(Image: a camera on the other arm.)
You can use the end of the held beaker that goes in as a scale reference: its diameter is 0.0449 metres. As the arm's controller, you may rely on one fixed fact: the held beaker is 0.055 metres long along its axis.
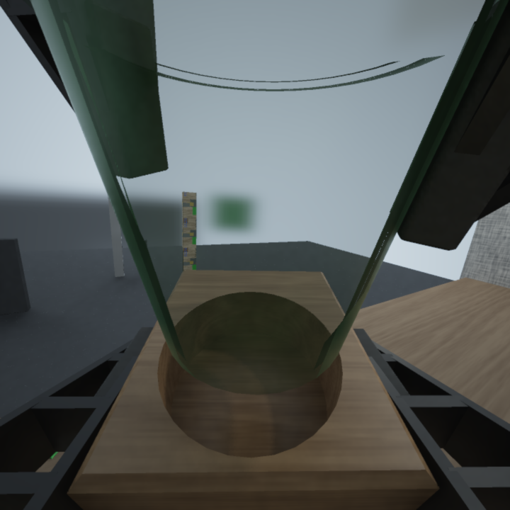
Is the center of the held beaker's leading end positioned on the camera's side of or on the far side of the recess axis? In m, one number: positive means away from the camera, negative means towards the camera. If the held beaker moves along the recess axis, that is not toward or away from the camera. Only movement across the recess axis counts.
+0.0022
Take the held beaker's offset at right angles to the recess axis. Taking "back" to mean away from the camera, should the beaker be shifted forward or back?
forward
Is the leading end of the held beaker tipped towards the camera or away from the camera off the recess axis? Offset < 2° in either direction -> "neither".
neither
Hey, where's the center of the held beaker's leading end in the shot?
x=254, y=308
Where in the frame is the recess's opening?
x=251, y=345
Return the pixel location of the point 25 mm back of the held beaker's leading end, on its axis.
x=257, y=217
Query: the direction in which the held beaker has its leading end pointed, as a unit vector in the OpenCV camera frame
[-0.03, 0.89, 0.45]
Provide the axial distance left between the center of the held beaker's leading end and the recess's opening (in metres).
0.0115
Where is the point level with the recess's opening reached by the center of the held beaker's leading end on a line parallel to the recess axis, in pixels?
x=253, y=339
